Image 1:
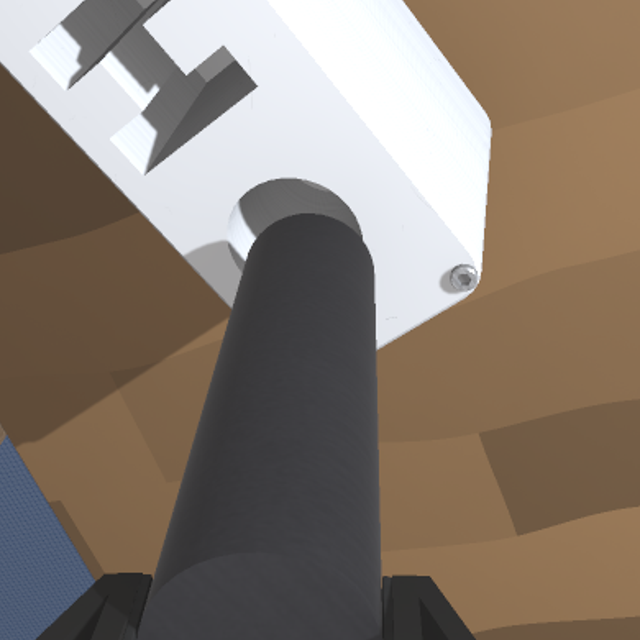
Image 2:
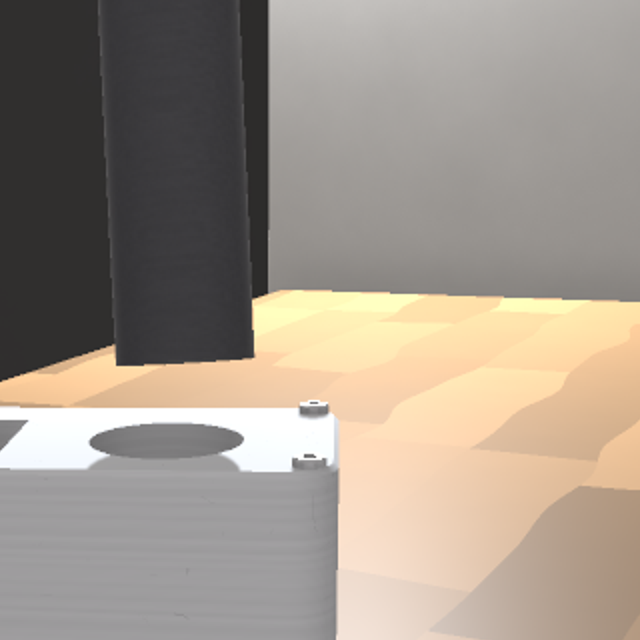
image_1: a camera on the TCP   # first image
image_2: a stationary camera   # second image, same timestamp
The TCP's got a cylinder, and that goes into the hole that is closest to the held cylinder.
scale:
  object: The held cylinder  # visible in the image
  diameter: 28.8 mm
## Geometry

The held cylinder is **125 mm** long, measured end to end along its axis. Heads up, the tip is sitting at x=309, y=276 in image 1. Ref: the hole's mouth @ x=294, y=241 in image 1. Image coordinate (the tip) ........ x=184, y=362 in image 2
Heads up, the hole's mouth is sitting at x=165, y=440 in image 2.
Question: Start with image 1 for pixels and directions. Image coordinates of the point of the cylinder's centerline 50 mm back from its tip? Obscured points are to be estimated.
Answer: x=296, y=374
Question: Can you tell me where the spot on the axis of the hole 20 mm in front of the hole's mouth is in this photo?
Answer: x=278, y=285
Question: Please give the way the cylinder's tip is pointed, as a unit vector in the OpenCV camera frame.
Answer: [0.02, -0.44, 0.90]
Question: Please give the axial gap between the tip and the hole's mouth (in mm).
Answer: 15.6 mm
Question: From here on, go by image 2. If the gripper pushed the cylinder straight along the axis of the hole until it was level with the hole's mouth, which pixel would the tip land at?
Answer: x=185, y=434
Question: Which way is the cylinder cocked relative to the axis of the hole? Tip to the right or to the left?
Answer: Right
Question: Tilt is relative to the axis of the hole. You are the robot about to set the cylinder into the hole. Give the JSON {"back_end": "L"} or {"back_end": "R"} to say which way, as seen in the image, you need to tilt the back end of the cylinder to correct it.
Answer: {"back_end": "R"}
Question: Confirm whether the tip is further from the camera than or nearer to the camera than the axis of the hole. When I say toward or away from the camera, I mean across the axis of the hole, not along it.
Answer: Further
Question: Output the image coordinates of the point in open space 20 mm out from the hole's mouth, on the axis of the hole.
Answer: x=164, y=345
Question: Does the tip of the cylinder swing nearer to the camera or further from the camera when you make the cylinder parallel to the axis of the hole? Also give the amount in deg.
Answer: Further, 12 degrees
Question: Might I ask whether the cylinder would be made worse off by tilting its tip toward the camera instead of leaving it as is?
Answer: Yes
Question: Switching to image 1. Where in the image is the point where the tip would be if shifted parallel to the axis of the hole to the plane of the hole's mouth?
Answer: x=320, y=242
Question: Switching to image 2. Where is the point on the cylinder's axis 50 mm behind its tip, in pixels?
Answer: x=173, y=120
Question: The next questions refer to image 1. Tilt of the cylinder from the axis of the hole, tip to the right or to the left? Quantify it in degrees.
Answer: Left, 4 degrees
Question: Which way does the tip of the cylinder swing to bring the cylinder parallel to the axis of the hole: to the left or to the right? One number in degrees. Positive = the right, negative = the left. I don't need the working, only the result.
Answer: 4
